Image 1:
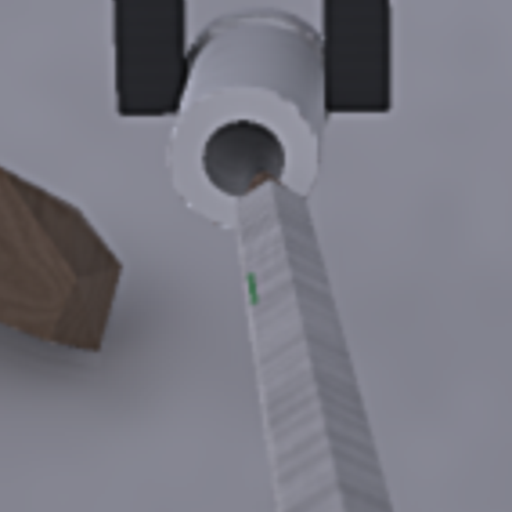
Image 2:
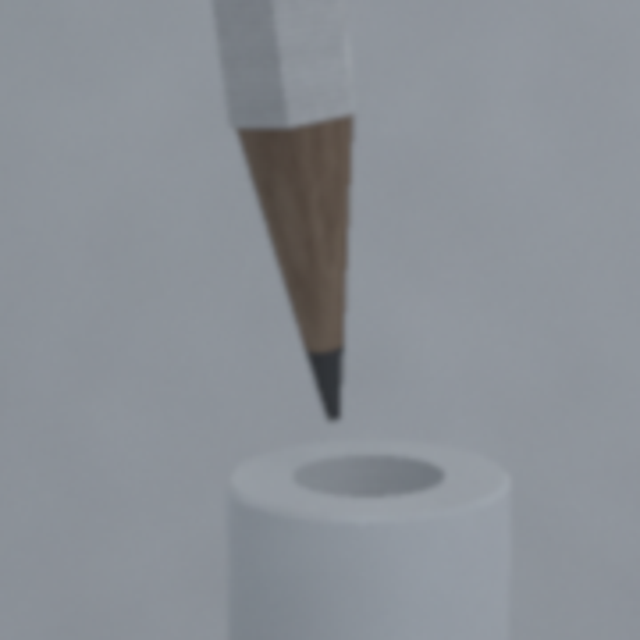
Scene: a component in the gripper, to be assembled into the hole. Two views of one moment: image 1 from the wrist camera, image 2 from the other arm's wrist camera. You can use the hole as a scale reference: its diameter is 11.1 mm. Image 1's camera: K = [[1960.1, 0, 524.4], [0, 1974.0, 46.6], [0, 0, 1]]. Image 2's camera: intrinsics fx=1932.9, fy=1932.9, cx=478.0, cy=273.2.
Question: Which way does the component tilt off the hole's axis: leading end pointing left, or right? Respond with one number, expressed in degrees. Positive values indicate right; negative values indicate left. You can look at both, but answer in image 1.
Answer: -5.5
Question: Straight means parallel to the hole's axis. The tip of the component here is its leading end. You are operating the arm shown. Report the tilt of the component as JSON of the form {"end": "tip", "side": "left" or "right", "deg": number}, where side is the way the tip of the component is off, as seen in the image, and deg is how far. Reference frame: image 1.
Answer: {"end": "tip", "side": "left", "deg": 5.5}
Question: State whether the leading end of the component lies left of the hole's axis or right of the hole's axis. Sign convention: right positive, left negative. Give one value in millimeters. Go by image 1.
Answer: 3
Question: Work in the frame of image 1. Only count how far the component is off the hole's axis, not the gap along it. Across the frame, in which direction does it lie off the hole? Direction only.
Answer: right
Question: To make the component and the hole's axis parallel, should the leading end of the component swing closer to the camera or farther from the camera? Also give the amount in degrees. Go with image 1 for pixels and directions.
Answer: closer, 6.5°
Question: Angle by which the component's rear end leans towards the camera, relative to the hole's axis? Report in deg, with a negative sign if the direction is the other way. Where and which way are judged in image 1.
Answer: 6.5
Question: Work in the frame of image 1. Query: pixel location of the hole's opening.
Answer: (243, 159)
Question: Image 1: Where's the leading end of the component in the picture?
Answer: (261, 171)
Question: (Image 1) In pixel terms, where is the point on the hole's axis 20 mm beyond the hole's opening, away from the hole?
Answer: (232, 213)
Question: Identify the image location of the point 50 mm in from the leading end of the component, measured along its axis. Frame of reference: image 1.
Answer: (285, 288)
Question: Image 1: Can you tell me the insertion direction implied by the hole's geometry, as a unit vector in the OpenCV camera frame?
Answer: [-0.07, -0.29, 0.96]
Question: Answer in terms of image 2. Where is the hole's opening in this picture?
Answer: (369, 475)
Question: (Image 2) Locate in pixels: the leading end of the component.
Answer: (333, 419)
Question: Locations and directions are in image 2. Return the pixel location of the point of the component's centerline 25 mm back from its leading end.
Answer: (289, 79)
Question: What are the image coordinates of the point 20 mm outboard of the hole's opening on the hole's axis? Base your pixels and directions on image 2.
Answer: (369, 202)
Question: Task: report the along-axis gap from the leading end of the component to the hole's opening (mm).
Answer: 4 mm
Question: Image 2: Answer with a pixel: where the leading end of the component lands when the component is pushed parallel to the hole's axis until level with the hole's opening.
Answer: (333, 474)
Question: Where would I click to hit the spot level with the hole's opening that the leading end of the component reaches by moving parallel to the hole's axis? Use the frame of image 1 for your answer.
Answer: (262, 160)
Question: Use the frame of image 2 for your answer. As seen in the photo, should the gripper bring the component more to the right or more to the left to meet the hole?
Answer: It should bring it more to the right.
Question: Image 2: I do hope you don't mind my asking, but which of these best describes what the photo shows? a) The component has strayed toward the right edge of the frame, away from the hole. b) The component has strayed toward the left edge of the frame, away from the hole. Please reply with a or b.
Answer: b
